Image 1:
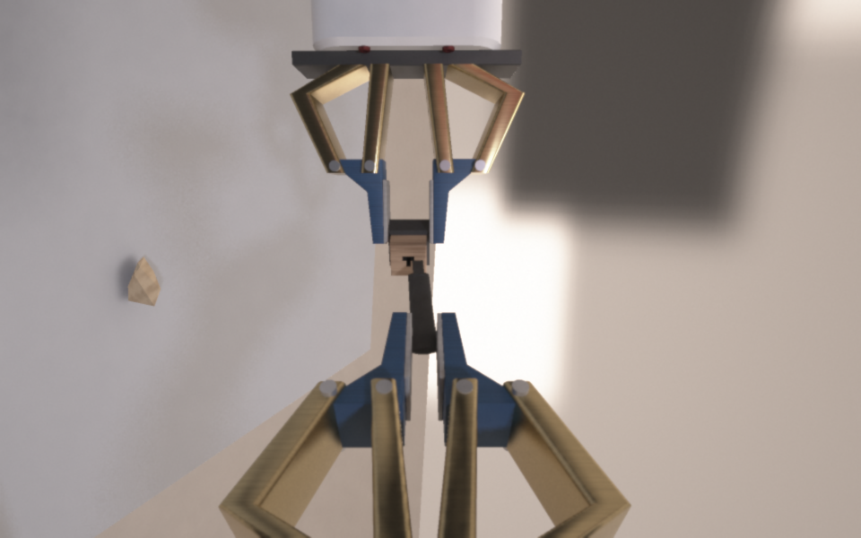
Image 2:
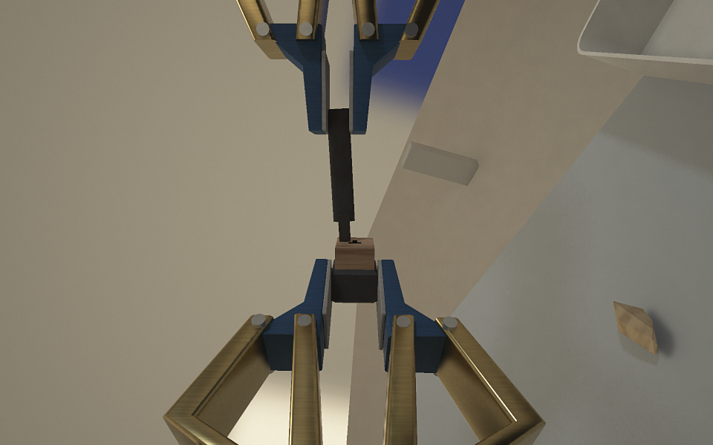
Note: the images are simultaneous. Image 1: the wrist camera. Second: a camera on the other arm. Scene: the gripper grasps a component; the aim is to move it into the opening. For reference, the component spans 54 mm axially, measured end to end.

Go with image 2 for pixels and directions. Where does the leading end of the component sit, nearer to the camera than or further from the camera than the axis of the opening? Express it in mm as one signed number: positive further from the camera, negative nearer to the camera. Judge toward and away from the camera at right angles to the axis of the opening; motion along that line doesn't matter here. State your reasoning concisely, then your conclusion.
Image 2: tip at (345, 240), opening at (354, 241)
Image 1: tip at (417, 264), opening at (408, 261)
Let g be the gap along the axis, d the offset away from image 2's camera, and s the offset to the right in image 2
s ≈ -4.1 mm
In image 2 it looks 0.7 mm out along the axis: 0.96 g + 0.26 d = 0.7
In image 1 it looks 1.2 mm out along the axis: 0.54 g + 0.84 d + 0.07 s = 1.2
Solving: g = 0.3 mm, d = 1.6 mm
Final answer: 1.6

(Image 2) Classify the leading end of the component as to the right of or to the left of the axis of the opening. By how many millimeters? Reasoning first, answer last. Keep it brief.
Tip at (345, 240), opening at (354, 241)
Gap along the axis ≈ 0.3 mm
Pushed straight in, it lands at (345, 240)
Its miss has a component of 9.6 px to the left
Scale that way ≈ 2.36 px/mm
Offset = 9.6 / 2.36 = 4.1 mm
Final answer: Left, 4.1 mm

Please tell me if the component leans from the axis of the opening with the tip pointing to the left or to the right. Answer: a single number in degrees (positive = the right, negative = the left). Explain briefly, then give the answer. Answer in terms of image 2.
Tip at (345, 240)
50 mm back along its center line: (338, 118)
If it were straight, that would be at (345, 118)
The difference has a component of 7.2 px to the left
At about 2.52 px/mm, that's 7.2 / 2.52 = 2.9 mm
Its rear end leans asin(2.9 / 50) = 3° that way, so its tip points to the right
Final answer: 3

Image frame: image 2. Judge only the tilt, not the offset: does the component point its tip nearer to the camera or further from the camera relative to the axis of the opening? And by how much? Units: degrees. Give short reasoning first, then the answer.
If it were straight, the component would be seen about 75° from end-on
It's seen about 75° from end-on
Its rear end leans 75 - 75 = 0°
Final answer: 0°
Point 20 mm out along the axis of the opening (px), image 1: (406, 288)
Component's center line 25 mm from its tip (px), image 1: (420, 298)
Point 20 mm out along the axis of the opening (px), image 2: (355, 194)
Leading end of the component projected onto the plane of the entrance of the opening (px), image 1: (417, 264)
